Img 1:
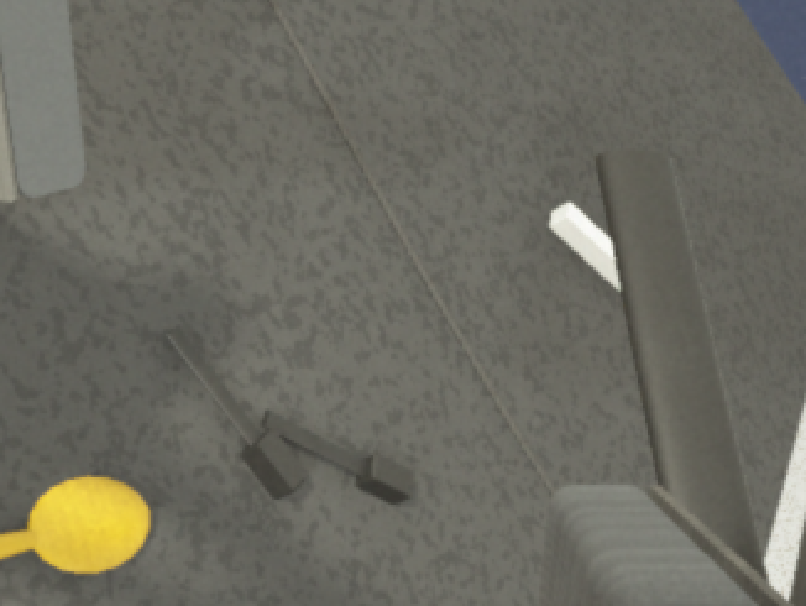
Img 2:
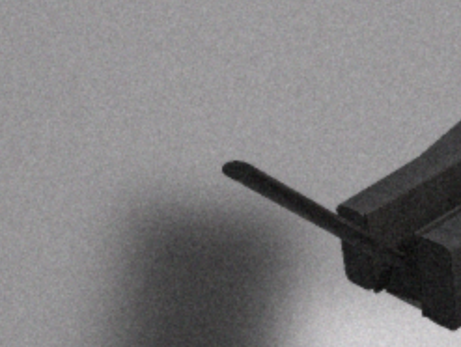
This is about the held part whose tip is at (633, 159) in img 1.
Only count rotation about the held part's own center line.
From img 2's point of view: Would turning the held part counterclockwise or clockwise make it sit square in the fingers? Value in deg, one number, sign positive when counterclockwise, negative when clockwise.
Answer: -7
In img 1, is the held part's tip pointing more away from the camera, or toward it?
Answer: Away
